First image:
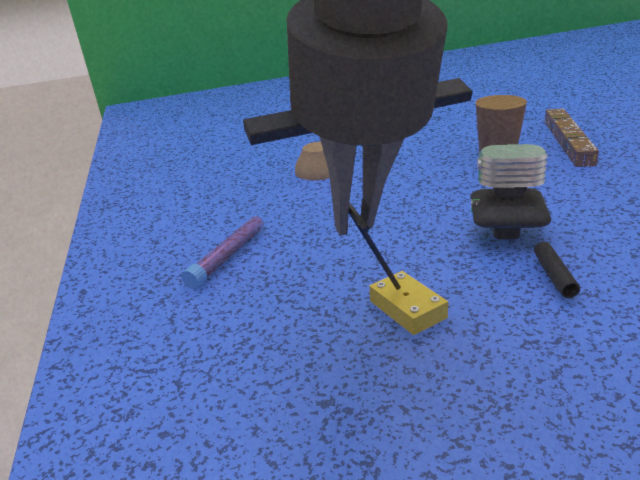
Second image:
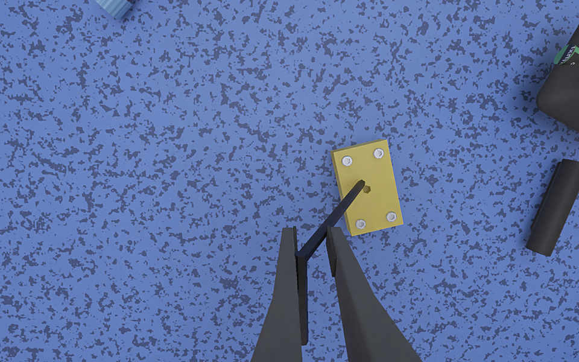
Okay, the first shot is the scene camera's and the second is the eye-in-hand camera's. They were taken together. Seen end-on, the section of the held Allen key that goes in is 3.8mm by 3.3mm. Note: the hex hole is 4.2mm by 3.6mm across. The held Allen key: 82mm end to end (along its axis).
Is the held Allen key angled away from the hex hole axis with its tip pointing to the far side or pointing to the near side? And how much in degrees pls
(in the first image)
18° to the far side
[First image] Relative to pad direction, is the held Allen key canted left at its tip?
no
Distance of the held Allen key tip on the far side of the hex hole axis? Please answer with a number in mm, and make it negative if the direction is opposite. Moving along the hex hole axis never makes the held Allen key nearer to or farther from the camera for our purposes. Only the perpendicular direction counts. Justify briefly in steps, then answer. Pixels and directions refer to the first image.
The first image: tip at (398, 287), hex hole at (406, 293)
The second image: tip at (361, 183), hex hole at (366, 189)
Let g be the gap along the axis, d the offset away from the first image's camera, and s the offset to the right in the first image
s ≈ -4.6 mm
In the first image it looks 3.8 mm out along the axis: 0.81 g + 0.58 d = 3.8
In the second image it looks -1.1 mm across the axis (down is positive): -0.98 d - 0.2 s = -1.1
Solving: g = 3.2 mm, d = 2.1 mm
Answer: 2.1
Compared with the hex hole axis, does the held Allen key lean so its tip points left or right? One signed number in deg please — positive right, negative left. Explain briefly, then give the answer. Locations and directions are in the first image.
Tip at (398, 287)
50 mm back along its center line: (366, 237)
If it were straight, that would be at (395, 215)
The difference has a component of 28.9 px left
At about 1.78 px/mm, that's 28.9 / 1.78 = 16.2 mm
Its tail end leans asin(16.2 / 50) = 19° that way, so its tip points right
Answer: 19
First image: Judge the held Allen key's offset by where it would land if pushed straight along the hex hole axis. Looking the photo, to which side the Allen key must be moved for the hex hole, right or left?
Right
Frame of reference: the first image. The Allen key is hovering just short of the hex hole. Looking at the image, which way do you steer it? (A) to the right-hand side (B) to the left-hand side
A
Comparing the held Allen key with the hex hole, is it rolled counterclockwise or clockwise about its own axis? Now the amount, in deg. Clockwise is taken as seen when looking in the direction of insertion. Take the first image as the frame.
Unclear from this view: somewhere between 27° clockwise and 4° counterclockwise. I'd look again from closer, or from another side.
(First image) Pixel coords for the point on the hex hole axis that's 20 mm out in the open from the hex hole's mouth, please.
(405, 266)
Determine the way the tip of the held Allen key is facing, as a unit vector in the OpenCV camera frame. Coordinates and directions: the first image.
[0.44, 0.62, 0.65]
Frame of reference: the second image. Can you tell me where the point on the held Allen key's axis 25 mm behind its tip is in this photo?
(348, 199)
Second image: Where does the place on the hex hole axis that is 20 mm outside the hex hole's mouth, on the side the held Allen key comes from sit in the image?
(377, 197)
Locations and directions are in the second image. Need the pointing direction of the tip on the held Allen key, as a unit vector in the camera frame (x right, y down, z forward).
[0.40, -0.27, 0.88]
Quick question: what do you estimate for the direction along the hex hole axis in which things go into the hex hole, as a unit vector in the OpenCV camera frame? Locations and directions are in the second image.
[-0.02, -0.15, 0.99]
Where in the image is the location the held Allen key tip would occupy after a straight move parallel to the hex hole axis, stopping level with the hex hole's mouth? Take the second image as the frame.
(360, 182)
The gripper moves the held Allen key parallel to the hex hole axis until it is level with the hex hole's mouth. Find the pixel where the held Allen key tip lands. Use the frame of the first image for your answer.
(398, 292)
